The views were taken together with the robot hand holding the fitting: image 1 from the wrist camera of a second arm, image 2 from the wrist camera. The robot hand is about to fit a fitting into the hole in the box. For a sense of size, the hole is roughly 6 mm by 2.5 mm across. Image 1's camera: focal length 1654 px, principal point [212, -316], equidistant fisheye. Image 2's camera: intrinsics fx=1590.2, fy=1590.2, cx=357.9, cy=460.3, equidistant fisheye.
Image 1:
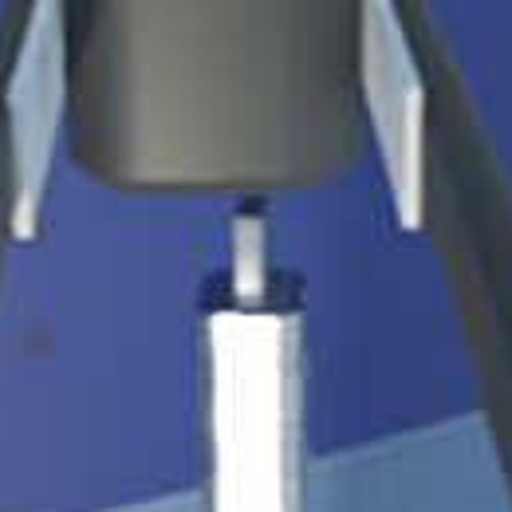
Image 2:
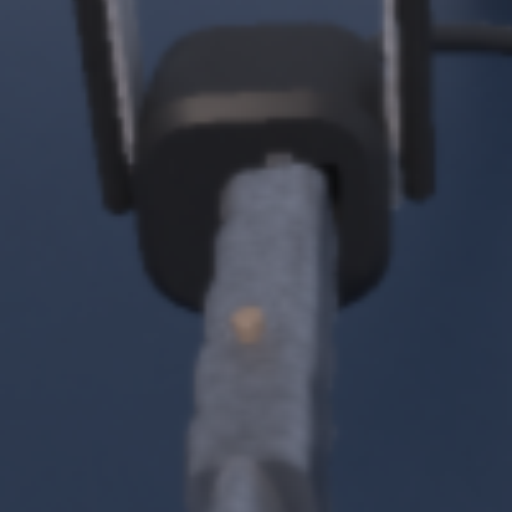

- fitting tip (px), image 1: [250, 206]
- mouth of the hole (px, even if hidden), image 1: [290, 159]
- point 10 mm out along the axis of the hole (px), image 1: [292, 271]
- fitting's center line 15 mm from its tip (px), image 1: [253, 372]
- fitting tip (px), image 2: [284, 181]
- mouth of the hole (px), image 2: [326, 194]
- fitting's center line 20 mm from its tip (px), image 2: [274, 298]
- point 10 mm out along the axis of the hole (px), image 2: [324, 248]
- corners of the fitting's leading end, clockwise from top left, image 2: [265, 154], [291, 150], [303, 208], [278, 212]
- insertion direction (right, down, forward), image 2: [0.00, -0.59, 0.80]
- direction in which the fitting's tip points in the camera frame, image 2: [0.00, -0.59, 0.80]
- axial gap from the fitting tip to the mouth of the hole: 2.9 mm
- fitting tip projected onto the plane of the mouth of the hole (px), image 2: [286, 167]
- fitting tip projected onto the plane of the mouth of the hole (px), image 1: [249, 172]
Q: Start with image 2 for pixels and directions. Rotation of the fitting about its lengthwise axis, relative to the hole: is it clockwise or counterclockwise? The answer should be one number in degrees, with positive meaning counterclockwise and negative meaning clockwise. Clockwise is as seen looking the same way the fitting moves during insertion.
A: 7
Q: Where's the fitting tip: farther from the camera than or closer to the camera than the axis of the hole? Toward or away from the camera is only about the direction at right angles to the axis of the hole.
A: closer
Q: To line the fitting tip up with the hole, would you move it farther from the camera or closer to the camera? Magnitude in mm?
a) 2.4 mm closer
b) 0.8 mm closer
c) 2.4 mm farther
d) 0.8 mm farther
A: c
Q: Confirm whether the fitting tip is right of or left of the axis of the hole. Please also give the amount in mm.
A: 3.7 mm left
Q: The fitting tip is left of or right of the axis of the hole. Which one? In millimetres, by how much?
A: 3.7 mm left
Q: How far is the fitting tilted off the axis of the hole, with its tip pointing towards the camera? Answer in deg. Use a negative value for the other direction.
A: 0
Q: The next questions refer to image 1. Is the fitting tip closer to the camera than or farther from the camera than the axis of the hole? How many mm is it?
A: 3.0 mm closer
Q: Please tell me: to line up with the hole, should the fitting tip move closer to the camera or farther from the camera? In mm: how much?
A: 3.0 mm farther
